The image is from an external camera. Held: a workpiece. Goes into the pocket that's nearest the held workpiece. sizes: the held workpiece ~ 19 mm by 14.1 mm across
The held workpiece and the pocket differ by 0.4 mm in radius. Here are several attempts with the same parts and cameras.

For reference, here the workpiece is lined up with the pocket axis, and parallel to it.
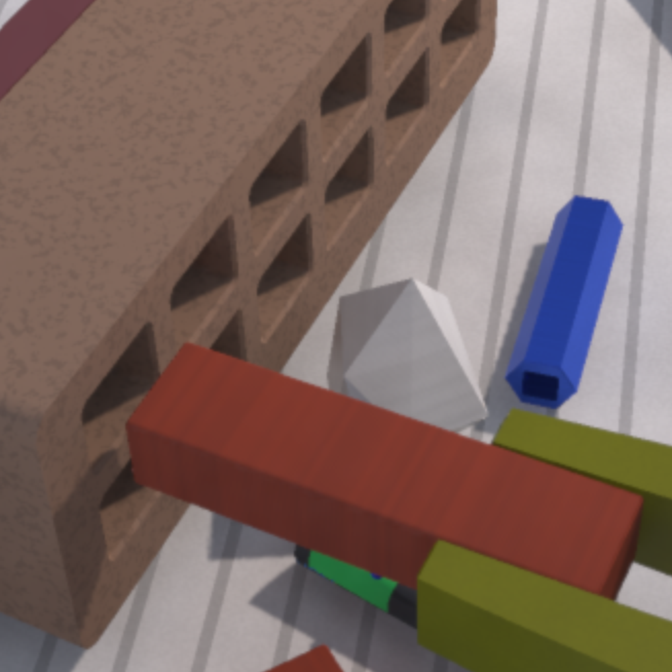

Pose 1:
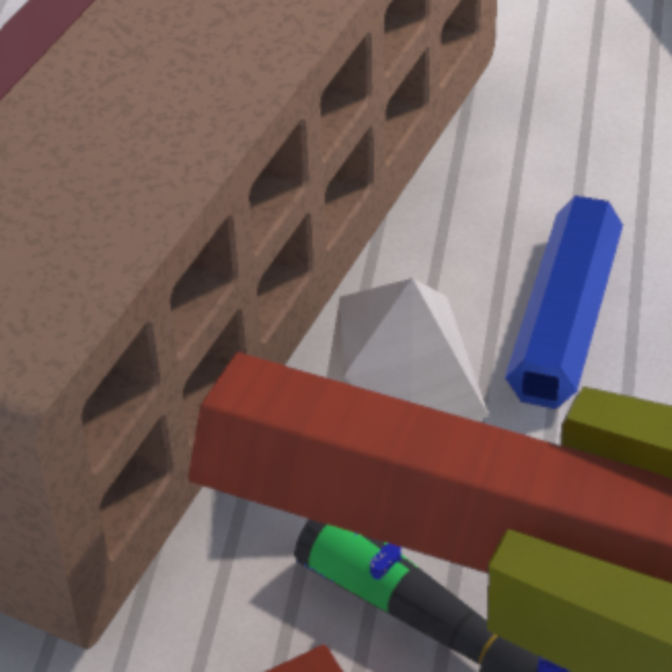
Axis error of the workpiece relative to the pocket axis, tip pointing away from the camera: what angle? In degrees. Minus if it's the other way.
-10.8
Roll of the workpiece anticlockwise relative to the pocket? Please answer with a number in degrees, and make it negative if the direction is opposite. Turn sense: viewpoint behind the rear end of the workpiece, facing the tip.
-21.3
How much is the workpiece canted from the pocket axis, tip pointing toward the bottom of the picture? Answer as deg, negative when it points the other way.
+3.0
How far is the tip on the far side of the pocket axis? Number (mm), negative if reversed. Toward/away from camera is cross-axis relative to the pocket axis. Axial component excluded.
+3
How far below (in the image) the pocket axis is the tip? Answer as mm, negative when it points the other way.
-2
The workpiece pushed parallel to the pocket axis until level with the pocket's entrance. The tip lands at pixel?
(135, 388)

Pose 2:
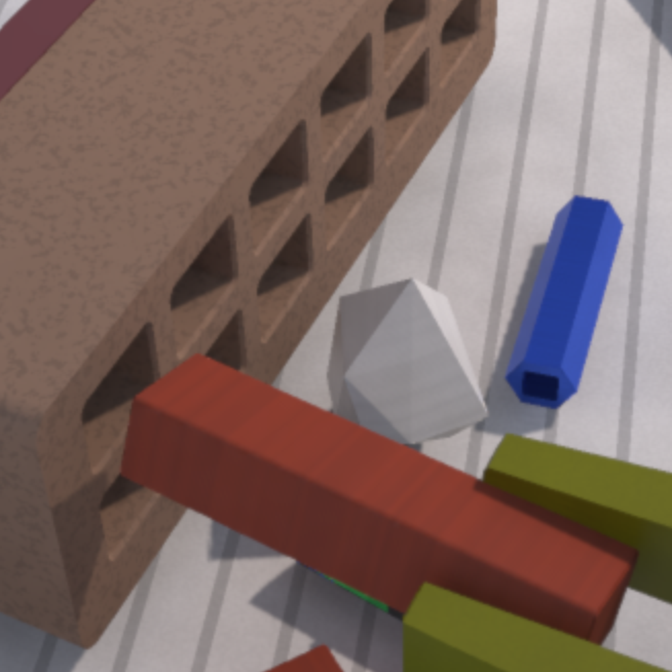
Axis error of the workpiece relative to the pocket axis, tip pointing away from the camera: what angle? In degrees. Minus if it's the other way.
-1.4
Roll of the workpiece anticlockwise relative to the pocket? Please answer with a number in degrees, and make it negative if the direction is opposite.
-21.5
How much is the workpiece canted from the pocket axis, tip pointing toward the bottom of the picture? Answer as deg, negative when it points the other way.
-4.8
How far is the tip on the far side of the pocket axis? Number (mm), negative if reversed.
-3
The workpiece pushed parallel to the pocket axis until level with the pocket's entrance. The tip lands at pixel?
(115, 397)

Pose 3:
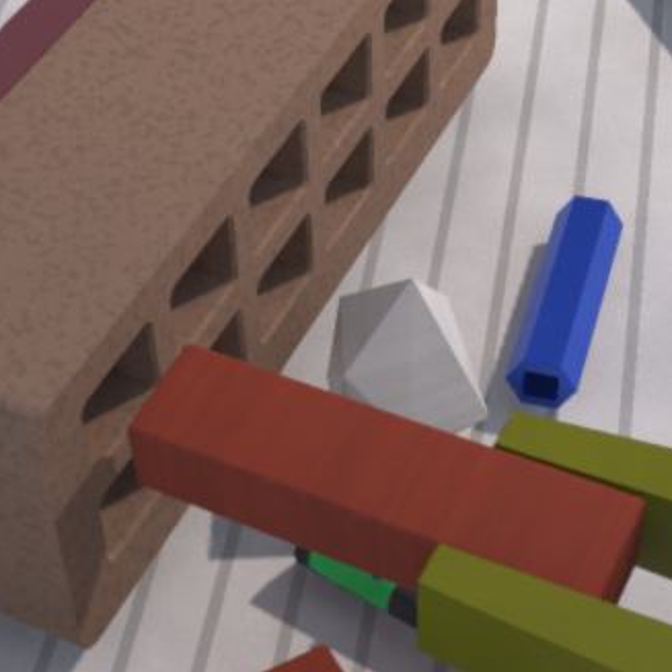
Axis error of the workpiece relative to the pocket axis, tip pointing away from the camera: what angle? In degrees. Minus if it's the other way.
+0.7
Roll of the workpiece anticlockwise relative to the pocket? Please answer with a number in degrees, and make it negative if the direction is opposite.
+2.7
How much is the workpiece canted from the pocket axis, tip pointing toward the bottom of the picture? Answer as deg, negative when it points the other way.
-0.3
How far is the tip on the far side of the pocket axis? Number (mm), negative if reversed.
0
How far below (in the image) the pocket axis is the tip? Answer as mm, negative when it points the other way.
0
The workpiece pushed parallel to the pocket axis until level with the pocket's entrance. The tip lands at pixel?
(122, 398)
